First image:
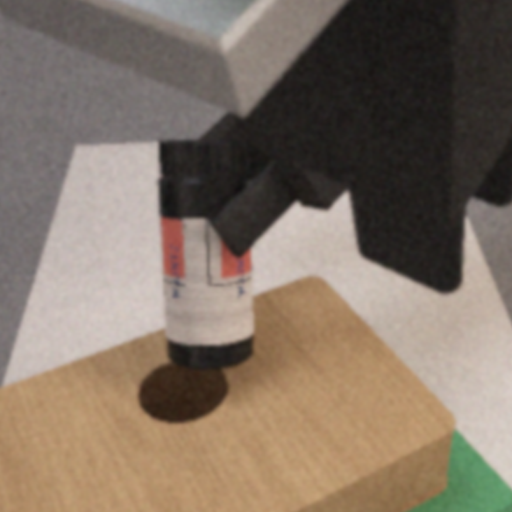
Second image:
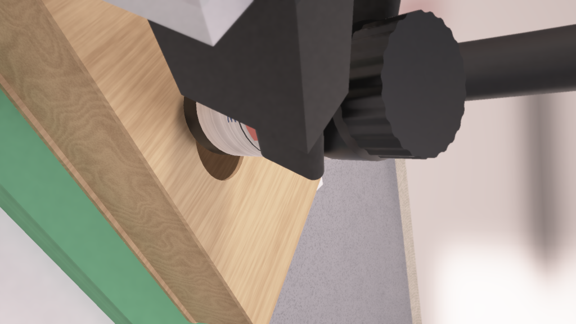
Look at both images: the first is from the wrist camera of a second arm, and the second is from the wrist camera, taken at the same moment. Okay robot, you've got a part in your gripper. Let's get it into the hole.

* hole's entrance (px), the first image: (183, 389)
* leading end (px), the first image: (211, 357)
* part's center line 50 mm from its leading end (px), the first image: (206, 235)
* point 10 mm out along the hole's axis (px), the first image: (180, 371)
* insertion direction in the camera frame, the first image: [-0.02, 0.76, 0.65]
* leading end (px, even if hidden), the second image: (224, 108)
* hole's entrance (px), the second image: (222, 135)
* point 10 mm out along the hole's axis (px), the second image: (244, 133)
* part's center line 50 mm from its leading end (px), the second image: (317, 97)
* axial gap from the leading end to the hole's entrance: 8.4 mm
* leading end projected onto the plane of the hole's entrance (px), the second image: (205, 110)
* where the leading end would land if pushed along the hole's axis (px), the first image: (213, 372)

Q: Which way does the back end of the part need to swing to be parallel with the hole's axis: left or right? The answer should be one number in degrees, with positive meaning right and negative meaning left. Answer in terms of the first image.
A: -7

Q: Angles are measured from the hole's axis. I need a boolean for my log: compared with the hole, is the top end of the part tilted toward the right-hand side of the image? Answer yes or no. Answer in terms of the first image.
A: yes

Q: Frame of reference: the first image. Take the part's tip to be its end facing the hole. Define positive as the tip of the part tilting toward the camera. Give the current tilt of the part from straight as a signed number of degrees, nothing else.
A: 25

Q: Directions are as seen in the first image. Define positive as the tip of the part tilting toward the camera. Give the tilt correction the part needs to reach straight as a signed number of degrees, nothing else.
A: -25

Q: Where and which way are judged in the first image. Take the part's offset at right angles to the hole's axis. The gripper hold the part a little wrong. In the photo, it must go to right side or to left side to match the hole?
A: Left side

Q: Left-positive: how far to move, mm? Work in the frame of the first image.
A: 12.8 mm

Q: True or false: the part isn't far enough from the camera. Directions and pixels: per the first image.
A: False

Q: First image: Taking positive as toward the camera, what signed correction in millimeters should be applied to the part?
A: +6.5 mm
